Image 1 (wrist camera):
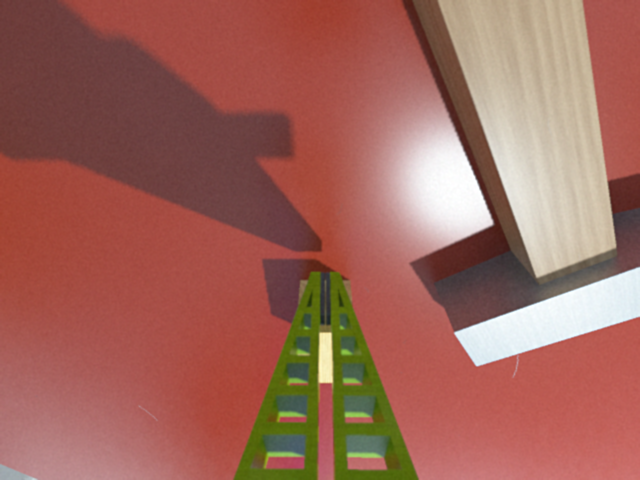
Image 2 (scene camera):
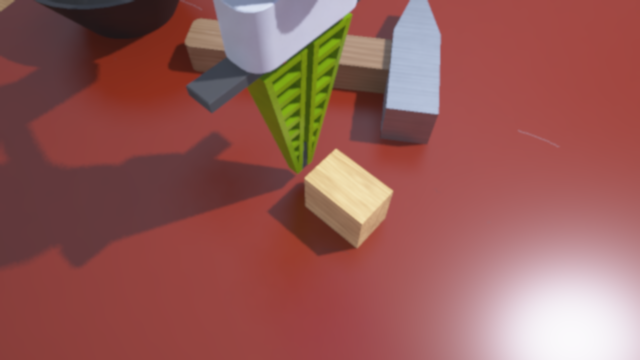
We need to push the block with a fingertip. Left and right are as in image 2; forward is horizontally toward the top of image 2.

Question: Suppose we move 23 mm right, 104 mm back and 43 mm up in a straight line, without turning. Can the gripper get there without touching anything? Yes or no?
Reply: No
